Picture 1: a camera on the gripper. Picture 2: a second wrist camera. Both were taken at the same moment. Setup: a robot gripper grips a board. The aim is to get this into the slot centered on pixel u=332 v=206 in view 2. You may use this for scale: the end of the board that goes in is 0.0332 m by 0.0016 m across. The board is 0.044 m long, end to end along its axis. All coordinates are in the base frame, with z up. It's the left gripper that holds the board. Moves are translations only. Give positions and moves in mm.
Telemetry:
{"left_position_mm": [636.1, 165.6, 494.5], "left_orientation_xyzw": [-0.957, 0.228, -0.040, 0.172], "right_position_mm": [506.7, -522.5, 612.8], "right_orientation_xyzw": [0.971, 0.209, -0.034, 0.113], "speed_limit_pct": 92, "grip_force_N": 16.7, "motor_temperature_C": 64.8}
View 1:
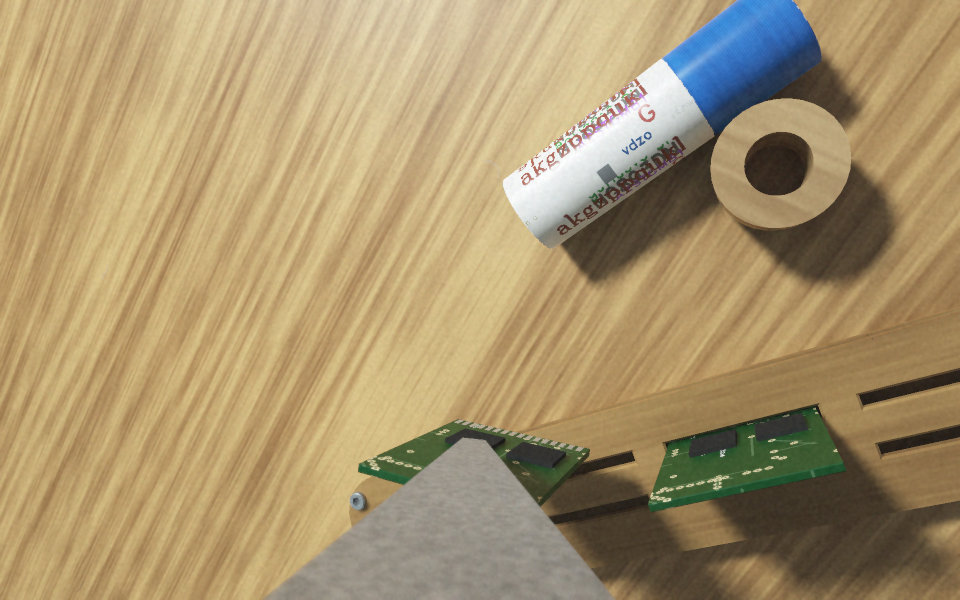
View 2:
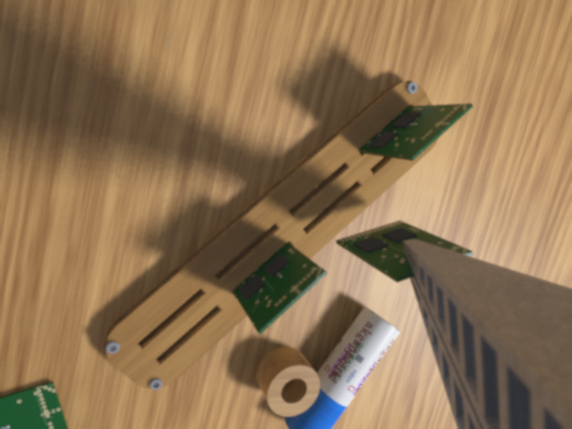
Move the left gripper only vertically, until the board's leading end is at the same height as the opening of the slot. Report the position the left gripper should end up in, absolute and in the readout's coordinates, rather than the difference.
[636.1, 165.6, 481.2]
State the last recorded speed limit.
92%
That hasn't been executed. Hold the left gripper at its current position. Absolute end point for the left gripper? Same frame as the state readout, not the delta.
[636.1, 165.6, 494.5]
